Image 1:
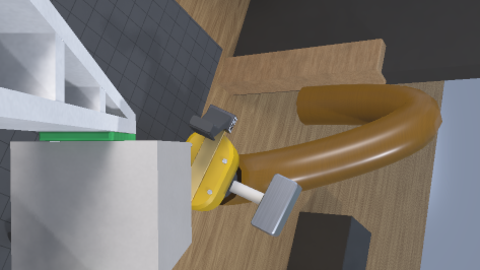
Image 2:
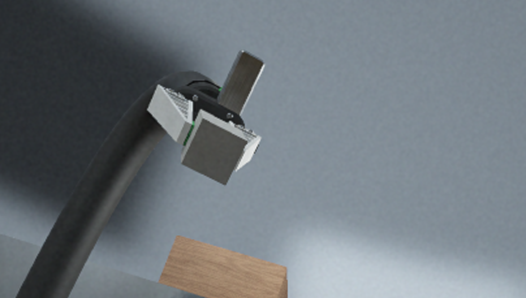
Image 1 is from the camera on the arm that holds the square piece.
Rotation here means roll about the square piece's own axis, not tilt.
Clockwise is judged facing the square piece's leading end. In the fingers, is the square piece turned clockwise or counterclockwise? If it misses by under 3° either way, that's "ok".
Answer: ok
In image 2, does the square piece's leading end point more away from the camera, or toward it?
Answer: toward
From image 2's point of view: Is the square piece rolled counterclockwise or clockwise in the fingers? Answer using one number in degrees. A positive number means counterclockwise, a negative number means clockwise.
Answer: -0.5
